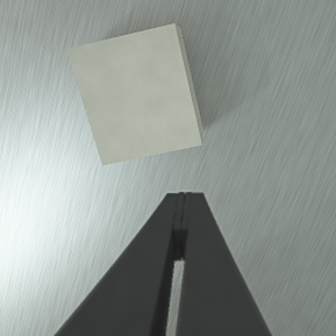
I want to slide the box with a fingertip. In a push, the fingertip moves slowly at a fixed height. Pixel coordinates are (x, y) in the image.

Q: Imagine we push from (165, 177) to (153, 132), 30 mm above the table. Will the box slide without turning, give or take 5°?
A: Yes

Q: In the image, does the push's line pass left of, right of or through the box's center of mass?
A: Through it

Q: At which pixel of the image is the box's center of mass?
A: (142, 94)

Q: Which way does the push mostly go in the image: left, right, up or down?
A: up
